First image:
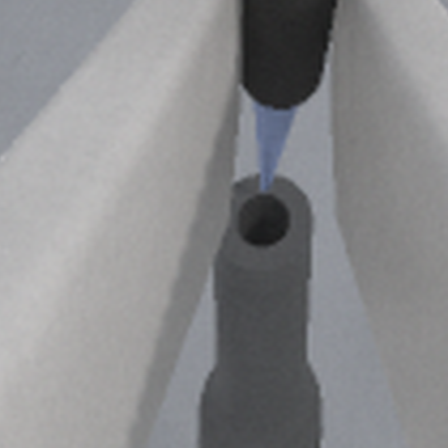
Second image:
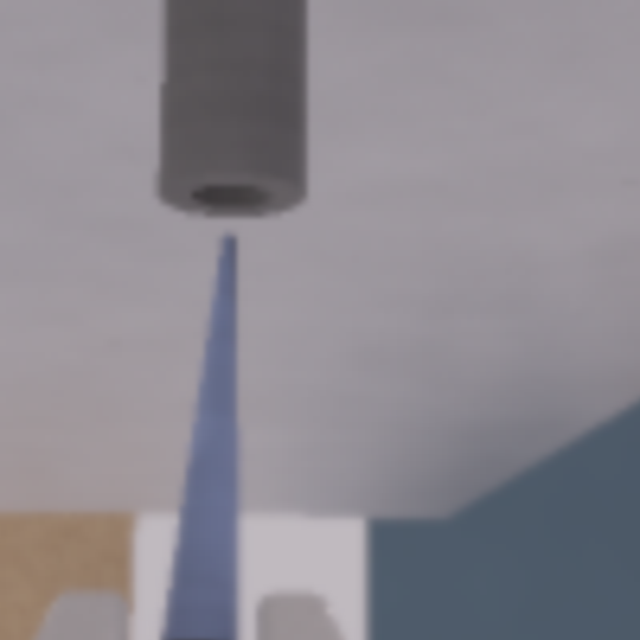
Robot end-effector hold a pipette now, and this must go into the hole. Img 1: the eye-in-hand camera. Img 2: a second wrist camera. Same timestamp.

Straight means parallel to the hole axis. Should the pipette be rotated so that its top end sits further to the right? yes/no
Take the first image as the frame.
no

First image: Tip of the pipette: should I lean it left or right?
Right.

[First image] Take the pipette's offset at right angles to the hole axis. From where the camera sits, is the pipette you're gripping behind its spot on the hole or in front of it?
Behind

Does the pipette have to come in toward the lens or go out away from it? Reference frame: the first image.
in

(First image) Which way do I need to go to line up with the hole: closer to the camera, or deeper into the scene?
Closer to the camera.

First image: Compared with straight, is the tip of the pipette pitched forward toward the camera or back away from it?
The tip is pitched back away from the camera.

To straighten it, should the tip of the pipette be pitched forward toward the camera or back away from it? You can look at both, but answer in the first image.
The tip should be pitched forward toward the camera.

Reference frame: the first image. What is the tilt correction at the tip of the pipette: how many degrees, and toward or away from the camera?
15° toward the camera
